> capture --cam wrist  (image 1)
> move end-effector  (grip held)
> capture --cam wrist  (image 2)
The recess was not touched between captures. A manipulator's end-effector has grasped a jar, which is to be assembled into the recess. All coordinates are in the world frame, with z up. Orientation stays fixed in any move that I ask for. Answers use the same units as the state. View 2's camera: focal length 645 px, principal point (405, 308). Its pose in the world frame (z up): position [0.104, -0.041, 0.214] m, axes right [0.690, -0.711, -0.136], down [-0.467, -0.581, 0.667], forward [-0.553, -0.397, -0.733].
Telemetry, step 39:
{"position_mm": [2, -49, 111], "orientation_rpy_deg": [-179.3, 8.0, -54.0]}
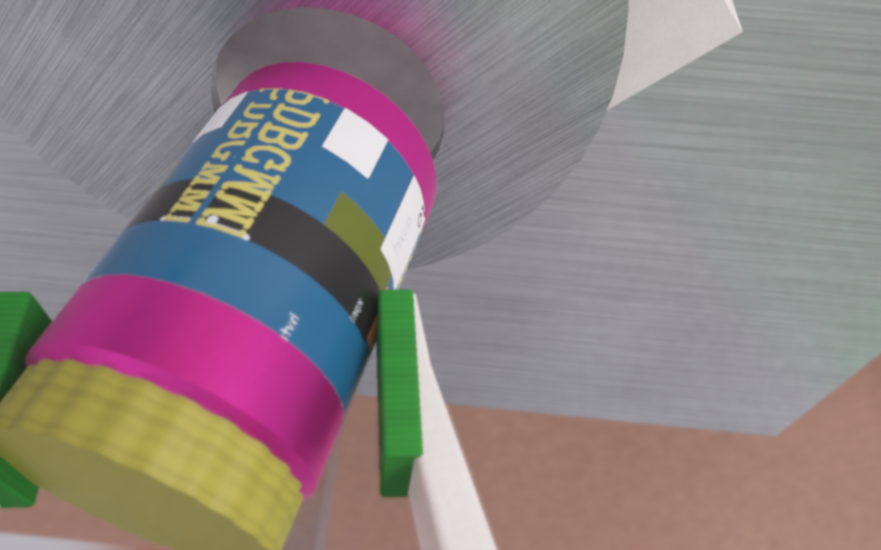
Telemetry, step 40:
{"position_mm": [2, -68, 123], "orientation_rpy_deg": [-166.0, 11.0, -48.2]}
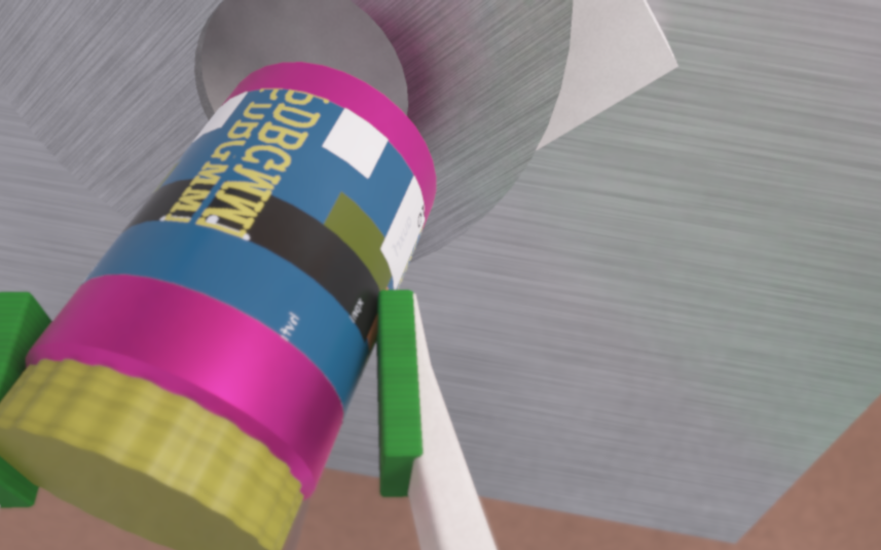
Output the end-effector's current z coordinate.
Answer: 123
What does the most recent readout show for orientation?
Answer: [-166.0, 11.0, -48.2]
